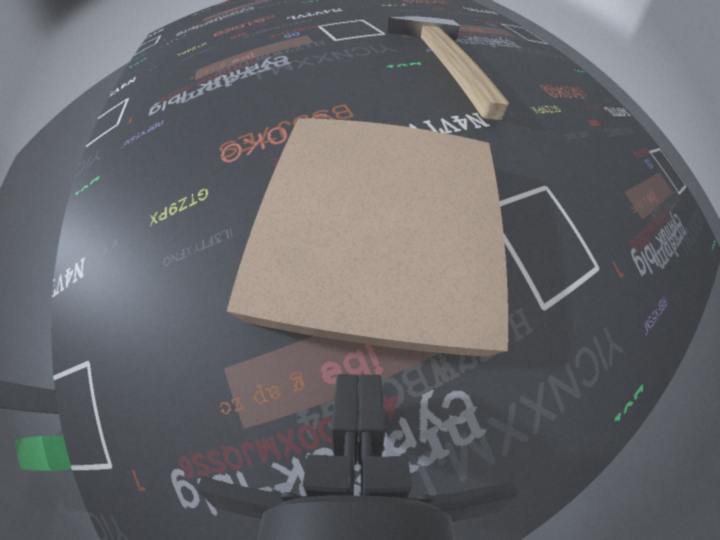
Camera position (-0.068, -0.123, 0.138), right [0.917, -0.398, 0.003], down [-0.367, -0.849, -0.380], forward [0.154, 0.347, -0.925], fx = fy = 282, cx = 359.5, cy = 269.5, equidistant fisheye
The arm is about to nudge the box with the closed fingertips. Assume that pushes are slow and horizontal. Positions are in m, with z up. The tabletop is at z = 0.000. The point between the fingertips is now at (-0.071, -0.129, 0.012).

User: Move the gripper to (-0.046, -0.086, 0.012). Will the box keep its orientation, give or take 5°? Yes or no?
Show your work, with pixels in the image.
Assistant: The push goes from (358, 395) to (371, 288).
In the image, it goes mostly up.
The center of mass is at (382, 218).
The push's line passes through the center of mass.
Pushing up, through the center of mass, slides it with almost no turn.
Answer: Yes

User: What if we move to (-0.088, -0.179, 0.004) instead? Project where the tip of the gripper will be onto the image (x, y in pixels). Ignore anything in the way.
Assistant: (367, 497)

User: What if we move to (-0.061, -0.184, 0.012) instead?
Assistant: (427, 489)
